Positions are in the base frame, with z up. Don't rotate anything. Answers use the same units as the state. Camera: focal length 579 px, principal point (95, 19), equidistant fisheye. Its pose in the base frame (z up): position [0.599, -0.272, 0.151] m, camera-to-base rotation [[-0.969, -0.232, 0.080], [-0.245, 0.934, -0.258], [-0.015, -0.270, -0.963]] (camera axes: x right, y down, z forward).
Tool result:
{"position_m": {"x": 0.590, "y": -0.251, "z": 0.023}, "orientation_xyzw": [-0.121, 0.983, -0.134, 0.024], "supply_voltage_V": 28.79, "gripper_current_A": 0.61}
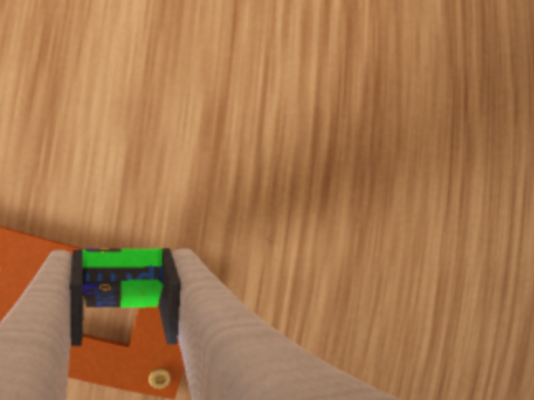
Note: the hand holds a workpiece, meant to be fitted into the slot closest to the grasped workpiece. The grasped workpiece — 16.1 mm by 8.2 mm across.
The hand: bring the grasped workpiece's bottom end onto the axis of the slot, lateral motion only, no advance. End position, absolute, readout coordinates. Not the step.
{"x": 0.594, "y": -0.241, "z": 0.023}
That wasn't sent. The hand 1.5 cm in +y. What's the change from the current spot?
{"x": 0.000, "y": 0.015, "z": 0.000}
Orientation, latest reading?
[-0.121, 0.983, -0.134, 0.024]
